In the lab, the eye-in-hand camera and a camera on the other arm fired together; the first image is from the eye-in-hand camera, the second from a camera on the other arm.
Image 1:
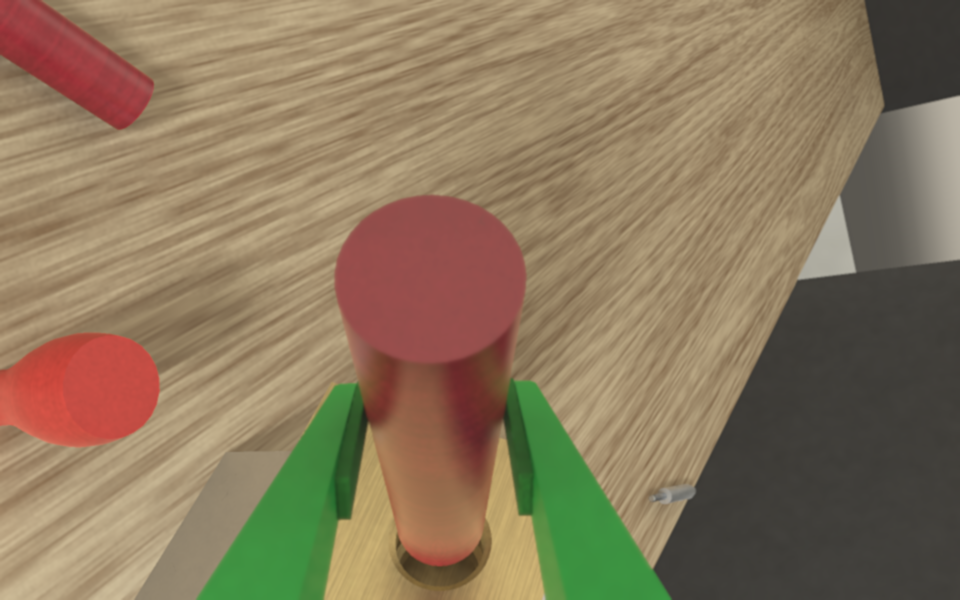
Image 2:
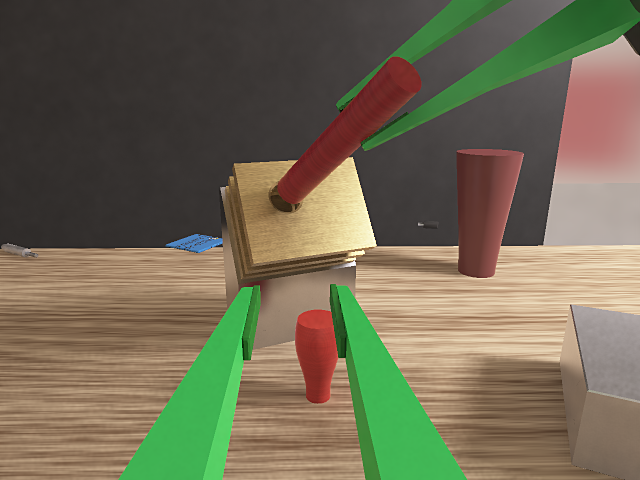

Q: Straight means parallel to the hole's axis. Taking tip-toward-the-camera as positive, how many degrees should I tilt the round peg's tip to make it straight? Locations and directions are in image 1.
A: 12 degrees
